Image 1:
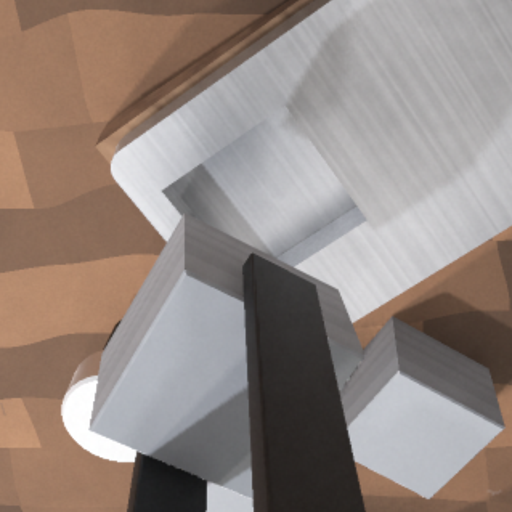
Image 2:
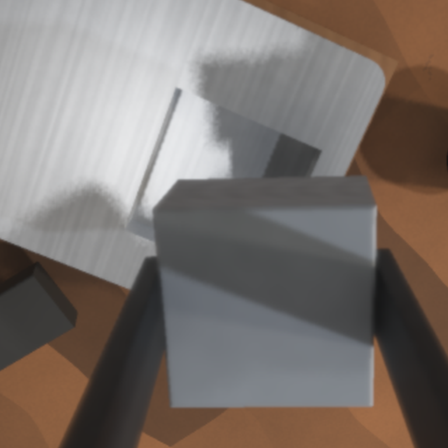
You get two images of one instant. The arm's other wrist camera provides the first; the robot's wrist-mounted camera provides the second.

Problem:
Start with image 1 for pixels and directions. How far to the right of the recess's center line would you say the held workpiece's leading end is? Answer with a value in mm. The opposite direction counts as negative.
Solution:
-12.3

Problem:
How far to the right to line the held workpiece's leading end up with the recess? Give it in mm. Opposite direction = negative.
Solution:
+12.3

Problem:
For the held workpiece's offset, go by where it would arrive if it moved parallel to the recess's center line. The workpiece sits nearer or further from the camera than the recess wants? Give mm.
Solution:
Further, 6.6 mm.

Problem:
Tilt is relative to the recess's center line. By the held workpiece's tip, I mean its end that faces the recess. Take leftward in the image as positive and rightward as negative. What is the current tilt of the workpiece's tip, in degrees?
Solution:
1.8°

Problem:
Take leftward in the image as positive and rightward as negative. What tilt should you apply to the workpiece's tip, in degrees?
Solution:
-1.8°

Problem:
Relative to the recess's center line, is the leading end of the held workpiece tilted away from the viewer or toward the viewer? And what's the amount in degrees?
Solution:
Away, 1.3°

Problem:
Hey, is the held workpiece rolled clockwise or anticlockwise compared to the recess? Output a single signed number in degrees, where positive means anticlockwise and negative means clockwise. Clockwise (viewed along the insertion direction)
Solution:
+24.8

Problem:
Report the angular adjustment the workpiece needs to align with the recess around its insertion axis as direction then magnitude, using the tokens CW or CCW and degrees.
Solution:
CW 24.8
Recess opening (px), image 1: (265, 205)
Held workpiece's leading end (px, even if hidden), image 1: (219, 320)
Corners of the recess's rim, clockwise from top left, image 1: (161, 190), (285, 105), (367, 220), (247, 296)
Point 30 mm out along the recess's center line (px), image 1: (276, 264)
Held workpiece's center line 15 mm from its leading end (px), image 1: (223, 364)
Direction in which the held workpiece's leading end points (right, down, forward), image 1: [-0.05, -0.32, 0.94]
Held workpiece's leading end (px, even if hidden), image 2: (274, 266)
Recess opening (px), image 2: (221, 191)
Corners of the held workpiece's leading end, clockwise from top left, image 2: (181, 181), (362, 178), (360, 345), (193, 347)
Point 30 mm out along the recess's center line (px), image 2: (209, 224)
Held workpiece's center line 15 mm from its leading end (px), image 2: (270, 293)
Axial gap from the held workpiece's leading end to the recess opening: 38.1 mm
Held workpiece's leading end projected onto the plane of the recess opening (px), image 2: (276, 215)
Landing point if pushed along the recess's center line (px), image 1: (216, 236)

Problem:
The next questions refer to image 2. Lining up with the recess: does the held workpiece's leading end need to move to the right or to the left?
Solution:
Left

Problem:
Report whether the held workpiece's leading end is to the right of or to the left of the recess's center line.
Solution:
Right
